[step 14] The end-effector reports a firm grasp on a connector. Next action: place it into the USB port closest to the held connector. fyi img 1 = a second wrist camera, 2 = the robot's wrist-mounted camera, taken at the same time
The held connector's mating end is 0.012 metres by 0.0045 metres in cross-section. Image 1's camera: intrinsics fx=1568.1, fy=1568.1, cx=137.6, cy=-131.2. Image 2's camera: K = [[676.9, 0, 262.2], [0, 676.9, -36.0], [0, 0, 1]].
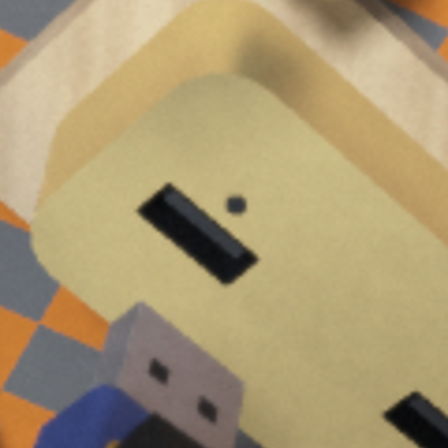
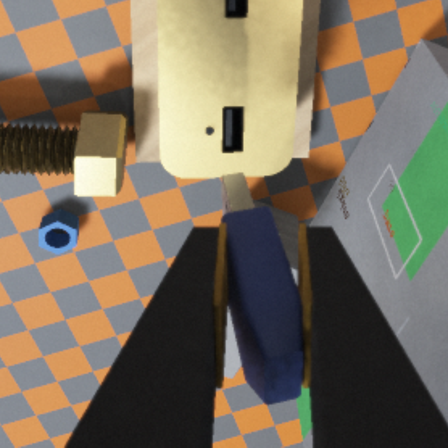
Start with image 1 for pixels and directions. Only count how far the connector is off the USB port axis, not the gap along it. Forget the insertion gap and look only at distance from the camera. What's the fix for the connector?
Move it away from the camera.

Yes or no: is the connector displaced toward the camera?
Yes

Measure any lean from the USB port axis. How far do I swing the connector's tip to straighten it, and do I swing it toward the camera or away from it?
5°, away from the camera

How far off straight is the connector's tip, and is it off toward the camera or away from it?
5°, toward the camera

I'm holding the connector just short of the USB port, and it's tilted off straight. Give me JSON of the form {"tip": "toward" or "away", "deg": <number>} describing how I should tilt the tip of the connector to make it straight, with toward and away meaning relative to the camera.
{"tip": "away", "deg": 5}

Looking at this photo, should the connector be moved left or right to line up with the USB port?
It should be moved right.

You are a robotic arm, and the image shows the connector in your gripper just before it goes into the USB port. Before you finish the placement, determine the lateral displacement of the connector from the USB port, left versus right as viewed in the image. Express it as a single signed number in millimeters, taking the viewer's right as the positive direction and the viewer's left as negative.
-0.9 mm

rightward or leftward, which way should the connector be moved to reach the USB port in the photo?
rightward

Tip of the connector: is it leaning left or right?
Right.

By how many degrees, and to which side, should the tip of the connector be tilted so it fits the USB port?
7° to the left
